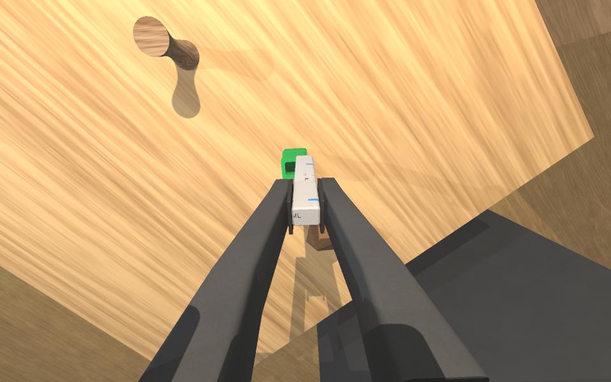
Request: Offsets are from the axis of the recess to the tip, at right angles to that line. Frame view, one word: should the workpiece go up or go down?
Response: down
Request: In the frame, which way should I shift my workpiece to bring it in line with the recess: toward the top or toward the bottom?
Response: bottom
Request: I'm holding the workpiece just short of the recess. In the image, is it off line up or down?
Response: up
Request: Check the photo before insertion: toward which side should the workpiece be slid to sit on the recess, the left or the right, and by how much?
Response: The left, 9.4 mm
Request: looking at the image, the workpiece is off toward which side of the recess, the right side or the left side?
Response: the right side
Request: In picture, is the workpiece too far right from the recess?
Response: Yes
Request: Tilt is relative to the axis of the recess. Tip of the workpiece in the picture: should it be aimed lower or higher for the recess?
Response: lower
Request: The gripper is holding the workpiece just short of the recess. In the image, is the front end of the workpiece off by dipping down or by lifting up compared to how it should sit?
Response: up
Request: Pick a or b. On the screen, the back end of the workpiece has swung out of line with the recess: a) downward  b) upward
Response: a
